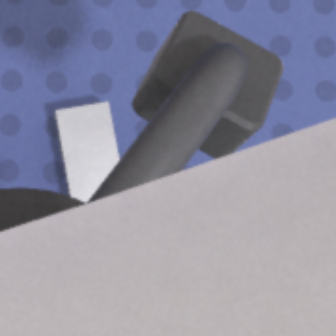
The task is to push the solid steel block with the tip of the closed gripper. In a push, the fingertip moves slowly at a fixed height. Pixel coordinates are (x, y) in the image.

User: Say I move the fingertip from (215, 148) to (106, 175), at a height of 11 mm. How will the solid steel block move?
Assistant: It slides, and turns clockwise by about 40° (seen from above).

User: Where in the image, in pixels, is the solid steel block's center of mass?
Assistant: (89, 157)

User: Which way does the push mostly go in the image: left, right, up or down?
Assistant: left
